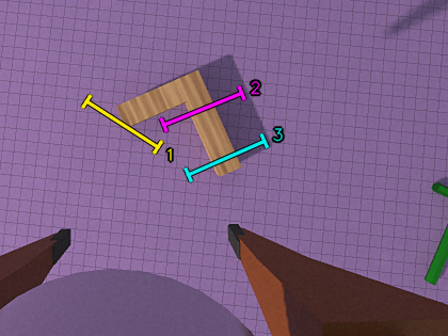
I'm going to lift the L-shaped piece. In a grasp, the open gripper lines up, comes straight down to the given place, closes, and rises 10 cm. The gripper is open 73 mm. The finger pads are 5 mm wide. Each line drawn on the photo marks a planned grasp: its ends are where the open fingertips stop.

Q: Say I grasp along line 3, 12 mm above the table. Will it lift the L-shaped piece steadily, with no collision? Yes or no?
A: Yes
